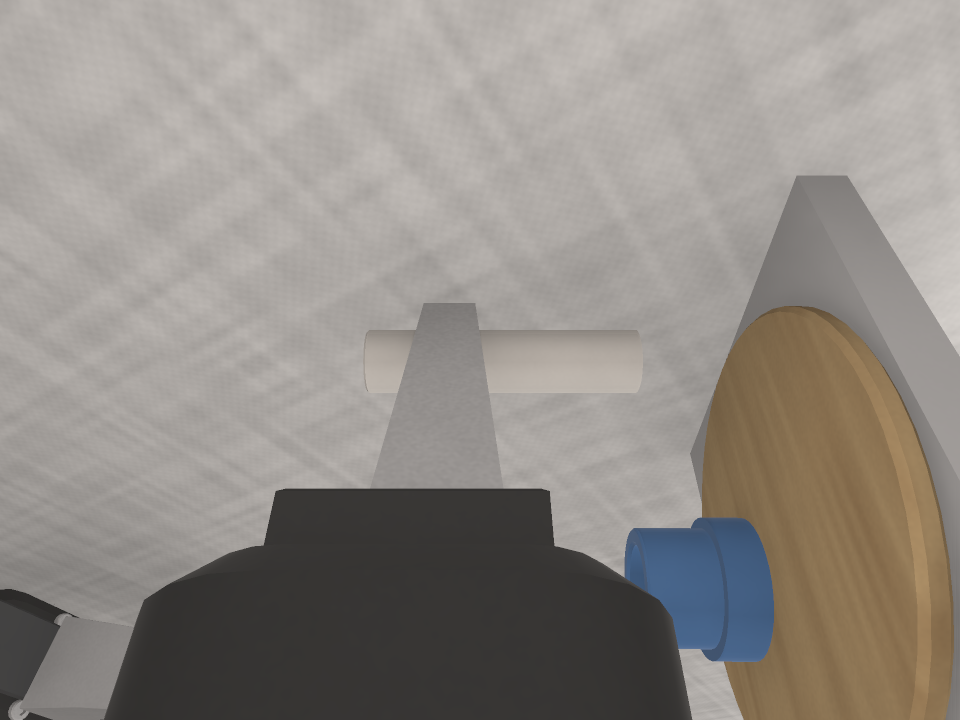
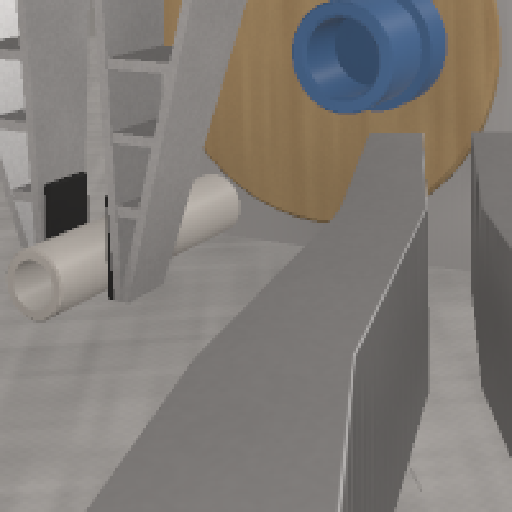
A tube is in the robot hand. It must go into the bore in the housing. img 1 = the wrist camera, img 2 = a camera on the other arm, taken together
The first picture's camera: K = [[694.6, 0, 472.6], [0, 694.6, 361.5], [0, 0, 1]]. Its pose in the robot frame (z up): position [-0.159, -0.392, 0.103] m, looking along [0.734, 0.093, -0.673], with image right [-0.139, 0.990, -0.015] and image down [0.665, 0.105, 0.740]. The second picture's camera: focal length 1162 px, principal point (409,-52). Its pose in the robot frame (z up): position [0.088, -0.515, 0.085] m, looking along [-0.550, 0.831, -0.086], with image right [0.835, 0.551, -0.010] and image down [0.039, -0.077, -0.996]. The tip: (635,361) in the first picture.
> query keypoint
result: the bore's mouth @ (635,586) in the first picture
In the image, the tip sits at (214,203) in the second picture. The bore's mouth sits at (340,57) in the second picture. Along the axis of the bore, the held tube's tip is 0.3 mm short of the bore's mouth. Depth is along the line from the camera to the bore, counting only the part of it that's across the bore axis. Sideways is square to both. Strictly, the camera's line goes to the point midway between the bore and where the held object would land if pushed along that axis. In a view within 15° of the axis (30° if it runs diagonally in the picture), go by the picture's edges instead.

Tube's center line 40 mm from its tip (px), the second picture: (74,266)
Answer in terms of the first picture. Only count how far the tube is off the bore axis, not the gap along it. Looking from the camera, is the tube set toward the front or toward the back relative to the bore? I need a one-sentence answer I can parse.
It is set toward the front.
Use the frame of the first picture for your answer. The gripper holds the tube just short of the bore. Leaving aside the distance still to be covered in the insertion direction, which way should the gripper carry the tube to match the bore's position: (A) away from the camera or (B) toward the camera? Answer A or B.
A
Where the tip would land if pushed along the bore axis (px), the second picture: (215,202)
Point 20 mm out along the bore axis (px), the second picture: (284,77)
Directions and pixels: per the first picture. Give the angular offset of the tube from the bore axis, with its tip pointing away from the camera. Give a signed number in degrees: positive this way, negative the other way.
1
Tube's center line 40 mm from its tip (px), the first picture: (419,361)
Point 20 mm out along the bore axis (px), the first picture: (527,585)
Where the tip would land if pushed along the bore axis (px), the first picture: (636,361)
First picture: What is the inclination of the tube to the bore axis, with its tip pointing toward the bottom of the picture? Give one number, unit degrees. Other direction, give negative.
0
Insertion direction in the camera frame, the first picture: [1.00, 0.00, -0.02]
